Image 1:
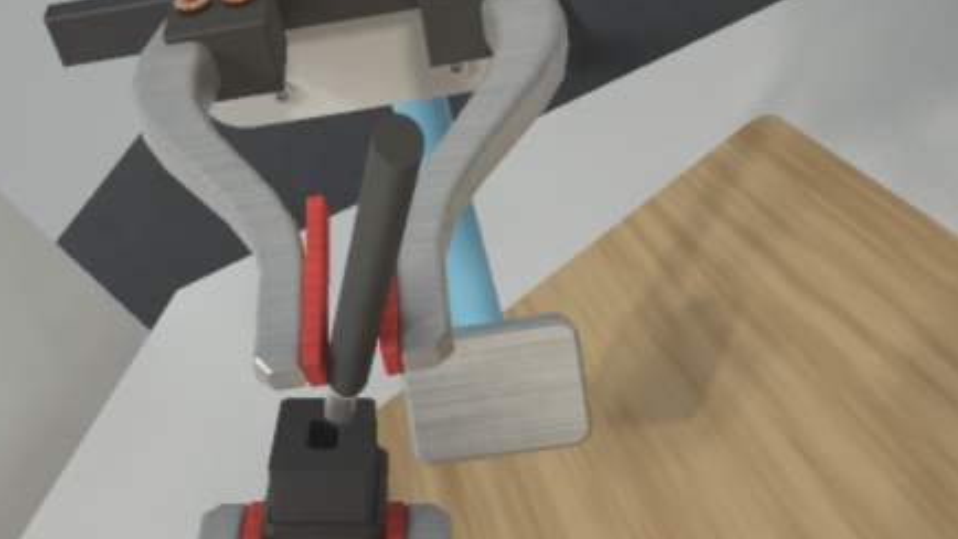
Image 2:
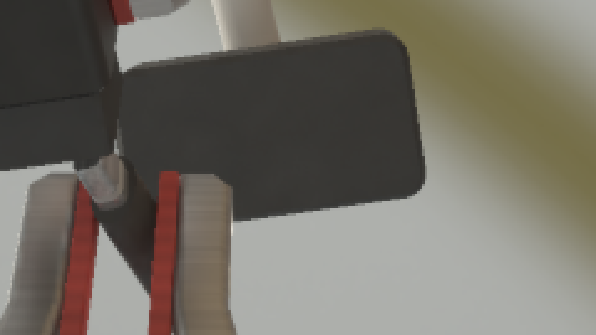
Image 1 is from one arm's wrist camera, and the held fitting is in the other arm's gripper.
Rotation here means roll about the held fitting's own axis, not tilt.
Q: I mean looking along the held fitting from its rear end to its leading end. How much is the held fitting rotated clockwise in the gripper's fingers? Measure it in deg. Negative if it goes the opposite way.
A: 4
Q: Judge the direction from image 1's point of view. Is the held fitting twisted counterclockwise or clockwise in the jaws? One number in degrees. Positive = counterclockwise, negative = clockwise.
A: -4
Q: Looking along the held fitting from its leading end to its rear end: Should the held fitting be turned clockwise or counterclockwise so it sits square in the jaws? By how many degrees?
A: 4 degrees clockwise
